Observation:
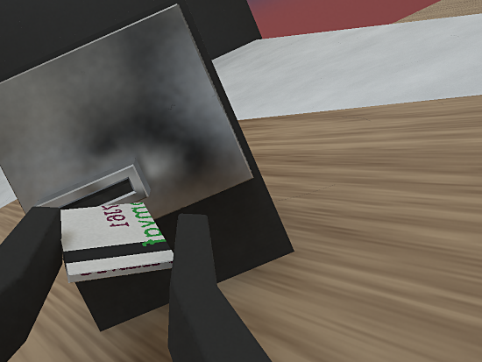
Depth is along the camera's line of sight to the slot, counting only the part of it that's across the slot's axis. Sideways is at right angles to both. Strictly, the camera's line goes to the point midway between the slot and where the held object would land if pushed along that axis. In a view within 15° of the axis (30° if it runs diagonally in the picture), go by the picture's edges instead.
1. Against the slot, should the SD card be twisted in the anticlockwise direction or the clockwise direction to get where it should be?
anticlockwise
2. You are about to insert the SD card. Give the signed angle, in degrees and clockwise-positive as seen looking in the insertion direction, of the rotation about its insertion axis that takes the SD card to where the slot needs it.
-26°
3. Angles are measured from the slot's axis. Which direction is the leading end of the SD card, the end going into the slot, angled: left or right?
left
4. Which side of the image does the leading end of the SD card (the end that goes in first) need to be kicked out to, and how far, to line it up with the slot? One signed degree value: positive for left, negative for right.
-20°
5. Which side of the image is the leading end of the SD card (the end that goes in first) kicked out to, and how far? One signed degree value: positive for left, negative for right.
20°
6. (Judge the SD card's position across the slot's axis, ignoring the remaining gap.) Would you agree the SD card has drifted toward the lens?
Yes
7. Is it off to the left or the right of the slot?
right
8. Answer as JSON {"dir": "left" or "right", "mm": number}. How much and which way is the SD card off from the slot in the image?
{"dir": "right", "mm": 3.4}
